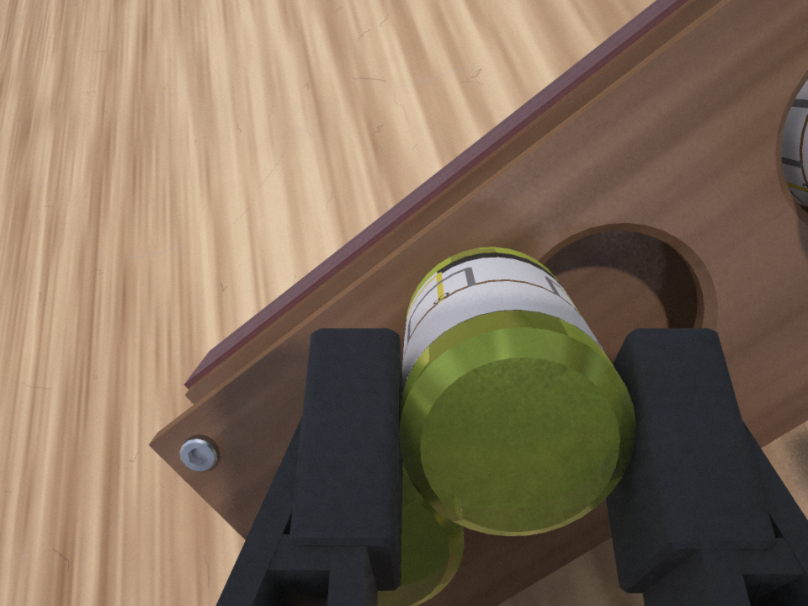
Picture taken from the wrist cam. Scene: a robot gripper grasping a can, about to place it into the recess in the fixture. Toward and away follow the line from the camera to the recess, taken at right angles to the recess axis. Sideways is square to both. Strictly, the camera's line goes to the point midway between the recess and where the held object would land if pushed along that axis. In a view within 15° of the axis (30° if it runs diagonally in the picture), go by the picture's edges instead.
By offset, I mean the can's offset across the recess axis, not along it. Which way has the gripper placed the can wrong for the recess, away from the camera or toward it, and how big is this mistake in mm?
Toward the camera, 8 mm.
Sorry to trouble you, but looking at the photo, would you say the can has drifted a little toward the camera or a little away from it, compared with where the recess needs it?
toward
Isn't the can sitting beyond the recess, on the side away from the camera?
No
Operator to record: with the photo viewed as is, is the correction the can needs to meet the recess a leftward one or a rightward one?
Rightward
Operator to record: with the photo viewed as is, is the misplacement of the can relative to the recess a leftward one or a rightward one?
Leftward
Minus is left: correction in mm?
15 mm
